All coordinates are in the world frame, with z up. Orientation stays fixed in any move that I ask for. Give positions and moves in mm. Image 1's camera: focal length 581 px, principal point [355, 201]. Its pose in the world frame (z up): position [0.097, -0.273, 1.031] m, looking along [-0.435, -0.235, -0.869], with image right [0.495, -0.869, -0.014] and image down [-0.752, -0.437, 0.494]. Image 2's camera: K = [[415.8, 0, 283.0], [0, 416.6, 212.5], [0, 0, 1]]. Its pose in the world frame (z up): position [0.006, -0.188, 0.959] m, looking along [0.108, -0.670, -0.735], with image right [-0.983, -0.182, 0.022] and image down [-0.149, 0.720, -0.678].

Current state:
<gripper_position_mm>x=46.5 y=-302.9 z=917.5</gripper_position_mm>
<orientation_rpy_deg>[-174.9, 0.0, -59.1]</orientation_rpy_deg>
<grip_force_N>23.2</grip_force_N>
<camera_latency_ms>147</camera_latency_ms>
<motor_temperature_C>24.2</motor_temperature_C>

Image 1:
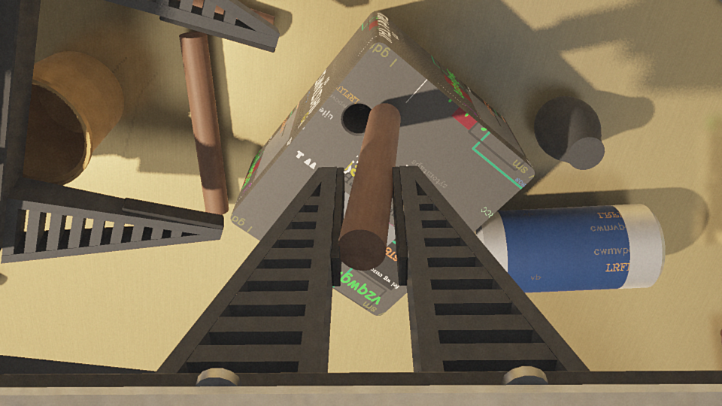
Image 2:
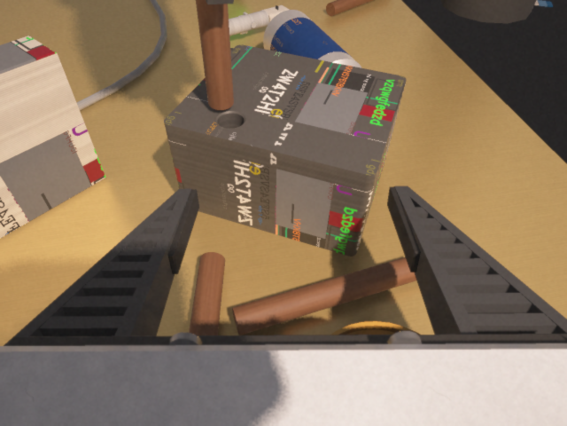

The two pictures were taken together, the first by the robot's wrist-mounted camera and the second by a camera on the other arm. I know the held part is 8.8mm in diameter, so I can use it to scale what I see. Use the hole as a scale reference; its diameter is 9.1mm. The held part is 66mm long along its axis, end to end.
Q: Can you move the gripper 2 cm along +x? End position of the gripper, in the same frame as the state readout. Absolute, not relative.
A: x=66.5 y=-302.9 z=917.5
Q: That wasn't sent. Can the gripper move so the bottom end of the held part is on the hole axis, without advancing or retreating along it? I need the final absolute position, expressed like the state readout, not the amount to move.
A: x=41.7 y=-297.4 z=917.5
